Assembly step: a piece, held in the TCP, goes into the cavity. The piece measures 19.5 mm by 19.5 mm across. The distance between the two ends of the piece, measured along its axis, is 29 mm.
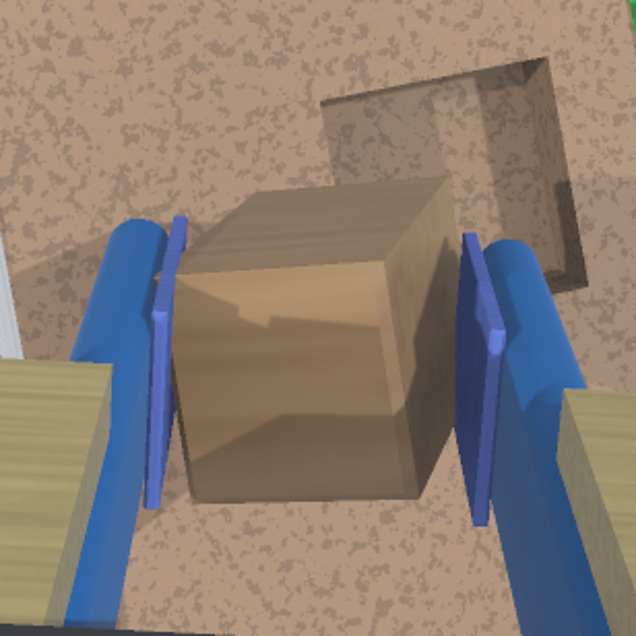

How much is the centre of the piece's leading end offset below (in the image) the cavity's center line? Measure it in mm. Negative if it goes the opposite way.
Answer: 4.8

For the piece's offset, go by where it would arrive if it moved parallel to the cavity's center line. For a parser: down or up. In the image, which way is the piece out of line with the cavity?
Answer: down

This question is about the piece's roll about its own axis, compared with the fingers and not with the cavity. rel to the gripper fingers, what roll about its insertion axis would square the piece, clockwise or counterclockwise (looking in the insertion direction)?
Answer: clockwise

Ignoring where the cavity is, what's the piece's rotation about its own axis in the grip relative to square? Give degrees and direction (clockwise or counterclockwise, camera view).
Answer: 13° counterclockwise

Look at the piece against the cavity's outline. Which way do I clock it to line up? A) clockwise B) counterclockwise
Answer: B

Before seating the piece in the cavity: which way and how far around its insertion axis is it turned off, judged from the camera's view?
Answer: clockwise 2°

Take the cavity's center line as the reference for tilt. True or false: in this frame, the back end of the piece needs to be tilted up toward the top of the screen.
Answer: True

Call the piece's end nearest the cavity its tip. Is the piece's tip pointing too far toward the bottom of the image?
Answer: No
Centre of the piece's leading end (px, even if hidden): x=367, y=279
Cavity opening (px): x=456, y=195
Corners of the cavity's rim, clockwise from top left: x=319, y=100, x=548, y=56, x=589, y=286, x=362, y=336
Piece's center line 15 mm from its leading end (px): x=326, y=332
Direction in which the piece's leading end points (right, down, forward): [0.28, -0.12, 0.95]
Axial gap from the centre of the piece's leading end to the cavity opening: 23.6 mm
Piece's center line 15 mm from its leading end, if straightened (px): x=399, y=310
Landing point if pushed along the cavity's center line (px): x=327, y=240
